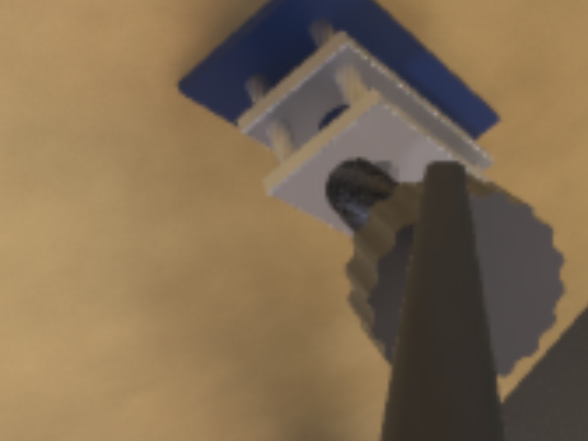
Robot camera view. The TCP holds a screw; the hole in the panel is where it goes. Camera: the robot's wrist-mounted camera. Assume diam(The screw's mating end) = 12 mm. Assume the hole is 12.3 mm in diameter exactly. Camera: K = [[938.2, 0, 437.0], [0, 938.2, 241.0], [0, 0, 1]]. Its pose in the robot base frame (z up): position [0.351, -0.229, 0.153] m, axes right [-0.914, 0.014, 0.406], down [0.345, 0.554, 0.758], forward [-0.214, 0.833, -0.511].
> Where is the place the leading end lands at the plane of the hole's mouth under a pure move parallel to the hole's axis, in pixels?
[330, 138]
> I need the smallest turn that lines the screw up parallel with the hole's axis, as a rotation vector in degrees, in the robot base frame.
[-34, 2, 0]
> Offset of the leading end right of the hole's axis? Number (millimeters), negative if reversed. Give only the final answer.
-3.9
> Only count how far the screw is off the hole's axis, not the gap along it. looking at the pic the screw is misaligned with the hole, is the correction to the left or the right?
to the right
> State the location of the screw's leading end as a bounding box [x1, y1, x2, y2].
[324, 158, 383, 216]
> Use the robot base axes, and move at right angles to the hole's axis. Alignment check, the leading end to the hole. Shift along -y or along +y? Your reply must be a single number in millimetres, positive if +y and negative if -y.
18.0
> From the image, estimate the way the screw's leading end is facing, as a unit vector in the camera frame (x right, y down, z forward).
[-0.35, -0.30, 0.89]
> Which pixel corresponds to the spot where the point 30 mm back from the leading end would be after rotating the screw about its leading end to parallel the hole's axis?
[417, 314]
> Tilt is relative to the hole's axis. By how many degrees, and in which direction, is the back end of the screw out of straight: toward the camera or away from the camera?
34°, toward the camera
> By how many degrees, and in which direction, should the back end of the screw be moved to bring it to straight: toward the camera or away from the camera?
34°, away from the camera
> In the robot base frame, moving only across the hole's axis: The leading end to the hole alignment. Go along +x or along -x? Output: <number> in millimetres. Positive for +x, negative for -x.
-7.7
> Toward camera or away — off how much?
19.1 mm toward the camera.
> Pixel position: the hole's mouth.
[373, 181]
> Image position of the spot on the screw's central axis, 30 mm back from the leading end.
[405, 234]
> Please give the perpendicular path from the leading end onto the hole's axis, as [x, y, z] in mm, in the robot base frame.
[-7.7, 18.0, 0.0]
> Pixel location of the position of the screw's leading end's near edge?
[338, 163]
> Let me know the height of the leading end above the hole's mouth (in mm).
13.2 mm
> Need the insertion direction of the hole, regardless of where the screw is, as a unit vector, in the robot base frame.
[0.00, 0.00, -1.00]
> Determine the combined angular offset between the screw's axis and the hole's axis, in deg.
34°
